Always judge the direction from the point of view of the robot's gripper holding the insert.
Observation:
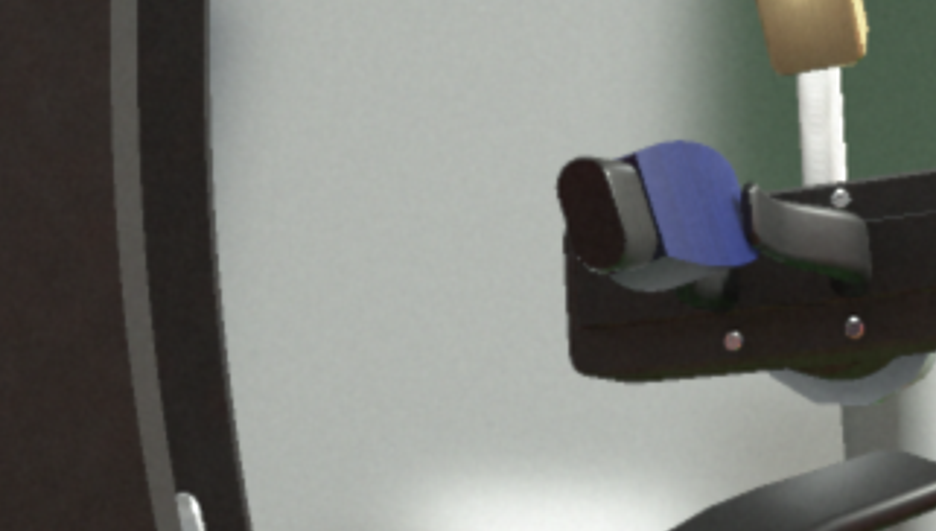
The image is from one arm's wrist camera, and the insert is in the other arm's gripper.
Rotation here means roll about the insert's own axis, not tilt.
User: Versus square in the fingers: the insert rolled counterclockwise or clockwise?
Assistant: clockwise
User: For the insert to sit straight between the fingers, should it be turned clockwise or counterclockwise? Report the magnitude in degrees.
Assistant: counterclockwise, 12°
